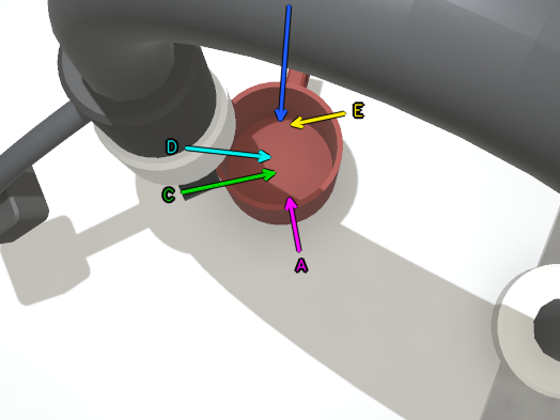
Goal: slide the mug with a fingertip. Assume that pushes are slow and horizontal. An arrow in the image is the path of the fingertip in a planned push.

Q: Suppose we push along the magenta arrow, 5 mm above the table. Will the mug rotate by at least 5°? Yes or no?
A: No
